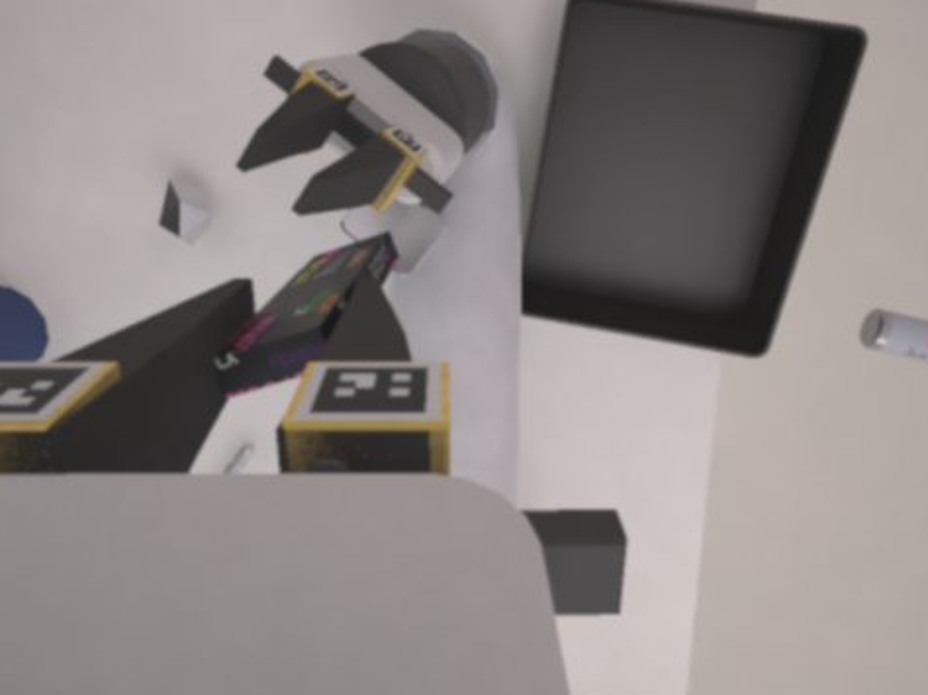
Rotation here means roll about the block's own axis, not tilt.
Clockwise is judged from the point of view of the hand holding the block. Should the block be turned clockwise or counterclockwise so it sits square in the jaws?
Clockwise

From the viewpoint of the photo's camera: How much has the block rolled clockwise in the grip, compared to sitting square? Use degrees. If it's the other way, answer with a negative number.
-19.5

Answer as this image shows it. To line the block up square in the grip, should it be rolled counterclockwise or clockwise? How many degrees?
Clockwise, 19.5°
